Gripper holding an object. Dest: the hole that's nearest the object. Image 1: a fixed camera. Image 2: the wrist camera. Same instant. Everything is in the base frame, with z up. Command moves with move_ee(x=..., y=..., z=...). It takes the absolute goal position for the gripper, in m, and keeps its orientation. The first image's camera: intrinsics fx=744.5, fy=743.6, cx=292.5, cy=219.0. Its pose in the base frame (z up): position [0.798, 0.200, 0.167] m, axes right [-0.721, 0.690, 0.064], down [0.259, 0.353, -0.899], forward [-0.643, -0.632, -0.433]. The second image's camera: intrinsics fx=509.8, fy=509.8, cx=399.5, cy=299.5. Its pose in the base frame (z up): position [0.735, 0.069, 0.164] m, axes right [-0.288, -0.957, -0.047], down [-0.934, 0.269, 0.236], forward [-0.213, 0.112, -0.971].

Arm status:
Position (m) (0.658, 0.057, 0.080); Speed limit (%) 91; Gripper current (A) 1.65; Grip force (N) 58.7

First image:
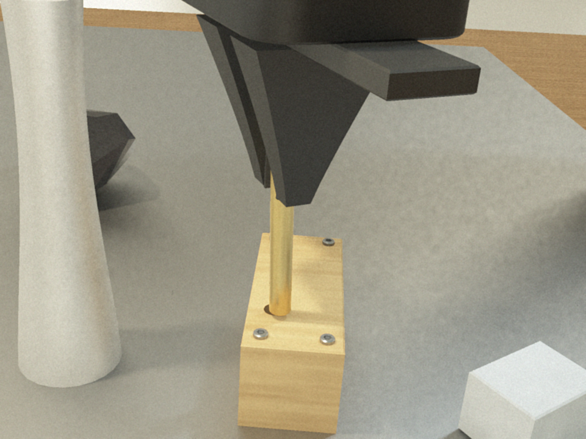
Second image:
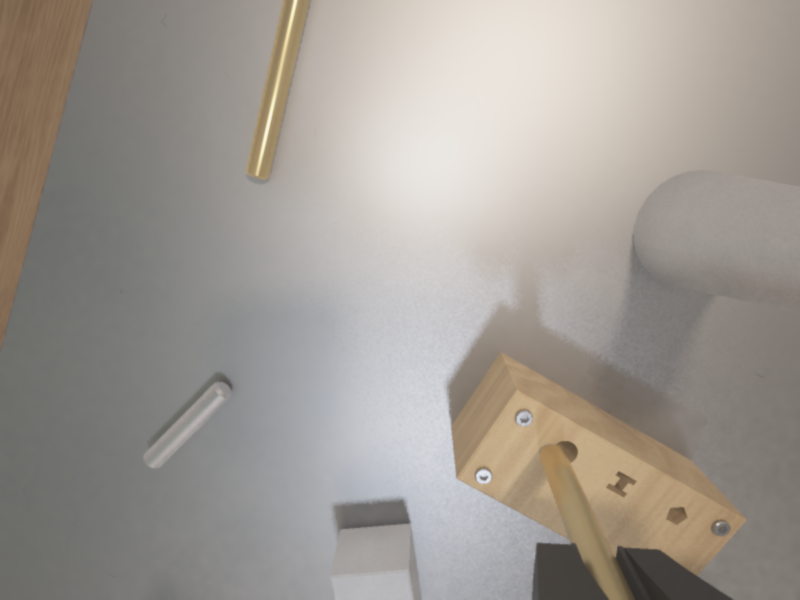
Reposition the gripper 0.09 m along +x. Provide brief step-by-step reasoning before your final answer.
Now at (0.658, 0.057, 0.080)
Move by (0.090, 0.000, 0.000)
x: 0.658 + 0.090 = 0.748
y: 0.057 + 0.000 = 0.057
z: 0.080 + 0.000 = 0.080
So: move_ee(x=0.748, y=0.057, z=0.080)

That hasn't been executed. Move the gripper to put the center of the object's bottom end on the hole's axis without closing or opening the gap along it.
move_ee(x=0.657, y=0.053, z=0.080)
